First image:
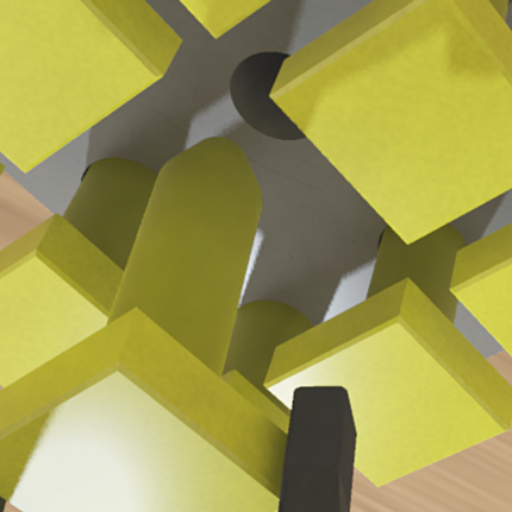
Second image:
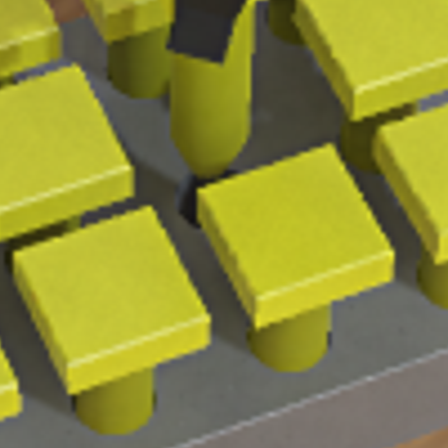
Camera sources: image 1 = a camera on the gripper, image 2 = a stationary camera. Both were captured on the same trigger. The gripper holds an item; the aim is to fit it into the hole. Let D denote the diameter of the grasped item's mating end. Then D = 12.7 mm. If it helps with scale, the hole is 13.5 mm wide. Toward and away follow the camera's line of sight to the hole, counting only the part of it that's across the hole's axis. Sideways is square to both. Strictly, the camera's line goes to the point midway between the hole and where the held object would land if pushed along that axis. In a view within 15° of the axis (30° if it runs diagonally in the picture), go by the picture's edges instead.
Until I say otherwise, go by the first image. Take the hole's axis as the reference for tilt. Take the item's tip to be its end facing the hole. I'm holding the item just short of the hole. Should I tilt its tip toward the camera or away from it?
Toward the camera.
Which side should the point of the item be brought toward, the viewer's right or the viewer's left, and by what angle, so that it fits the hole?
The viewer's right, 4°
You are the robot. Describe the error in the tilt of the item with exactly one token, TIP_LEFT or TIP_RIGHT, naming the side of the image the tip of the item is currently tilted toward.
TIP_LEFT
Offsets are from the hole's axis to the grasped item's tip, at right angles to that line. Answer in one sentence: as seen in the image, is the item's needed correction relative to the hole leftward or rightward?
Its needed correction is rightward.
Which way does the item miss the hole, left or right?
left
